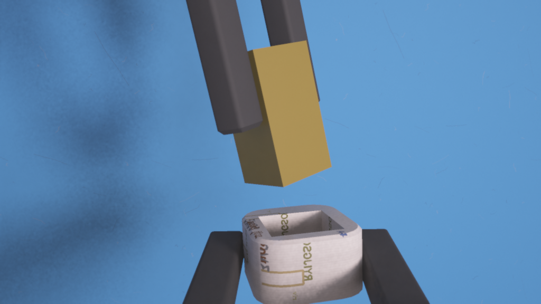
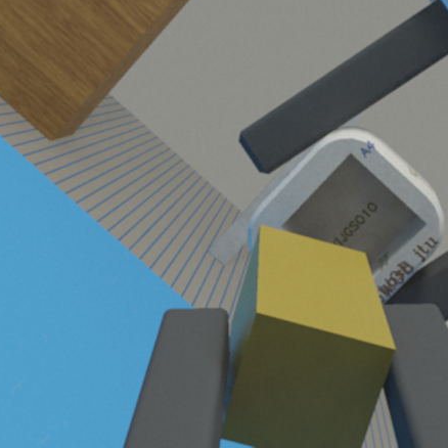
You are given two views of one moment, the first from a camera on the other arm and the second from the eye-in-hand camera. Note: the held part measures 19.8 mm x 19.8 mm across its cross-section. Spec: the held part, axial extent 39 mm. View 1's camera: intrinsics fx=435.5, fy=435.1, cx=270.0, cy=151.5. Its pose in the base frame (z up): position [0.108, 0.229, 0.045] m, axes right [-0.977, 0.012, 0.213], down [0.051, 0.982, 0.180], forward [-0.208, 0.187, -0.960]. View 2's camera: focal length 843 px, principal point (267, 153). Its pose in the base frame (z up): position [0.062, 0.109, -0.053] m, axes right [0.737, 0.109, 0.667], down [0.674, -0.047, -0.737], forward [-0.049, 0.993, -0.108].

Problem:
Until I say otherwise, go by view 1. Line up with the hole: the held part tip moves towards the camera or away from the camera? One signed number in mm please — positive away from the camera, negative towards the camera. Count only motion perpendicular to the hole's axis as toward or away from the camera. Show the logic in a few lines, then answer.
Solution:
Tip at (287, 175), hole at (298, 222)
Gap along the axis ≈ 11.3 mm
Pushed straight in, it lands at (289, 210)
Its miss has a component of 12.4 px away from the camera
Scale that way ≈ 0.92 px/mm
Offset = 12.4 / 0.92 = 13.5 mm
=> -13.5
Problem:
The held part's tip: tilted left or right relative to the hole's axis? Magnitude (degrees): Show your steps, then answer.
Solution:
Tip at (287, 175)
30 mm back along its center line: (266, 80)
If it were straight, that would be at (283, 78)
The difference has a component of 16.7 px left
At about 3.3 px/mm, that's 16.7 / 3.3 = 5.1 mm
Its back end leans asin(5.1 / 30) = 10° that way, so its tip points right
=> right, 10 degrees
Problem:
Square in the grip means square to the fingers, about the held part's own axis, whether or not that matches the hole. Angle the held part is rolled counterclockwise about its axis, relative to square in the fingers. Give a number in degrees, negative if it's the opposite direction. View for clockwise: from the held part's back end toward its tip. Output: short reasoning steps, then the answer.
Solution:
Across its tip, its midline runs from (262, 185) to (310, 166)
Square in the fingers, that would run from (269, 185) to (303, 166)
So it's rolled about 17° clockwise
=> -17
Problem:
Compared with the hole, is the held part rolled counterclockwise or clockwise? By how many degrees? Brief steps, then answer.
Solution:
Across its tip, its midline runs from (262, 185) to (310, 166)
Matched to the hole, that would run from (257, 183) to (317, 167)
So it's rolled about 26° counterclockwise
=> counterclockwise, 26 degrees
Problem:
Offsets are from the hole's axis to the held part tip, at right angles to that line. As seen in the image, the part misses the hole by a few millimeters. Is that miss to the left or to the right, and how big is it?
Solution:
To the left, 2.8 mm
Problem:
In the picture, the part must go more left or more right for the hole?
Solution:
More right
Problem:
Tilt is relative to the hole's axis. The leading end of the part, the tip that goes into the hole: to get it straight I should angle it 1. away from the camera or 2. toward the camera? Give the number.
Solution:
2
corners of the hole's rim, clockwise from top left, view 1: (258, 216), (321, 210), (344, 228), (271, 236)
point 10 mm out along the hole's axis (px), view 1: (297, 188)
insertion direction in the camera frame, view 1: [0.05, 0.99, 0.13]
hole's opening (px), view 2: (353, 225)
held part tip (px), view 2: (297, 288)
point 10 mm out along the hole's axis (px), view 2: (351, 235)
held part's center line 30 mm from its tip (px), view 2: (303, 364)
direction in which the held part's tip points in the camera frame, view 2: [0.00, -0.22, 0.97]
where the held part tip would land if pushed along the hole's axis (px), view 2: (303, 272)
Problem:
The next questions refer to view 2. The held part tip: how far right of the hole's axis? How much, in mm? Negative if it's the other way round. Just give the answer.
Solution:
-9.7
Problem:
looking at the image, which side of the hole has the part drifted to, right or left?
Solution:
left
